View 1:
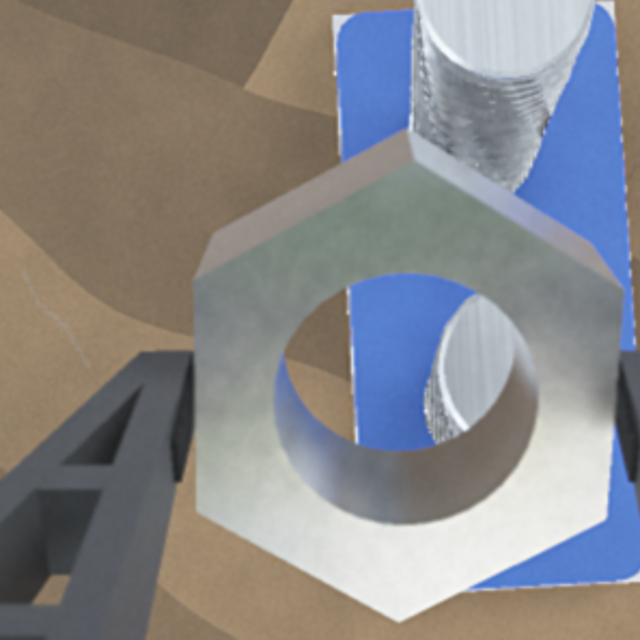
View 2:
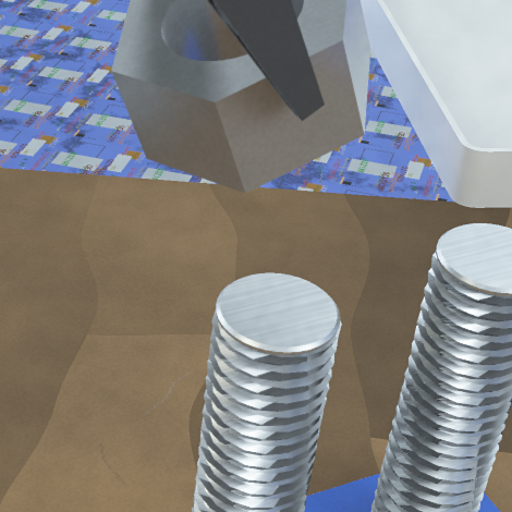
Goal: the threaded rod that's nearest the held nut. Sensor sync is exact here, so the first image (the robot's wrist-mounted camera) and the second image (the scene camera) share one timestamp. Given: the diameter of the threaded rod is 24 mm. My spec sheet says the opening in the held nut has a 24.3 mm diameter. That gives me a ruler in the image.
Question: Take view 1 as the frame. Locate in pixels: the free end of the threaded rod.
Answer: (529, 367)

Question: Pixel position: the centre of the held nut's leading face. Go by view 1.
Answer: (399, 341)

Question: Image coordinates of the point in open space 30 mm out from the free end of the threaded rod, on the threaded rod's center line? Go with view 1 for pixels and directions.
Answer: (554, 343)

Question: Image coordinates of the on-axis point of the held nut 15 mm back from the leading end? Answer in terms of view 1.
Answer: (404, 385)

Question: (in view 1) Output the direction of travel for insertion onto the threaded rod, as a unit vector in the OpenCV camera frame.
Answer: [-0.01, 0.05, 1.00]

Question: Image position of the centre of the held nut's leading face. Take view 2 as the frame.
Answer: (259, 105)

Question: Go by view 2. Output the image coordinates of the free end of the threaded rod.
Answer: (278, 308)

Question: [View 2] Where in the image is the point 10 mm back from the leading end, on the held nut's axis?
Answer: (246, 61)

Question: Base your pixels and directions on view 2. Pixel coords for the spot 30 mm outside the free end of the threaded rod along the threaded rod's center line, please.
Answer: (299, 171)

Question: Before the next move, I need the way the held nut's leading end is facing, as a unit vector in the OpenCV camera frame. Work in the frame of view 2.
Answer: [0.28, 0.64, 0.72]

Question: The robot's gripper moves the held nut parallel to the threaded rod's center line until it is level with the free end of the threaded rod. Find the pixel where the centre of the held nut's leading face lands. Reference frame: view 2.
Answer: (240, 257)

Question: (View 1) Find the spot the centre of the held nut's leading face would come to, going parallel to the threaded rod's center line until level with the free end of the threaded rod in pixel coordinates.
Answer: (398, 369)

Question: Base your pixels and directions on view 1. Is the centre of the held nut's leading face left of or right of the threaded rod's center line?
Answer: left

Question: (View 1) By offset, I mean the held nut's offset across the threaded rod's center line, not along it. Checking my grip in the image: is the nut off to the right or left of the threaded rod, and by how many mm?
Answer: Left, 16.6 mm

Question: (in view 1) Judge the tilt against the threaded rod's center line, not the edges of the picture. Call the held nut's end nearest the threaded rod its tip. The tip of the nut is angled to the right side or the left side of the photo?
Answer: It is angled to the left side.

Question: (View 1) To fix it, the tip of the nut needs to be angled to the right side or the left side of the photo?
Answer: It needs to be angled to the right side.

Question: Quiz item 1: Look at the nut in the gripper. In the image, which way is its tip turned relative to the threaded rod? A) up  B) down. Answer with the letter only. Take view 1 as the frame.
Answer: A

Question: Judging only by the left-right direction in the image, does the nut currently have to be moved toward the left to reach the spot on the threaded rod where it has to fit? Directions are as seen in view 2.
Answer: No

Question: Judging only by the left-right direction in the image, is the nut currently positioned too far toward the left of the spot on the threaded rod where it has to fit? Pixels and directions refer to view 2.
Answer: Yes
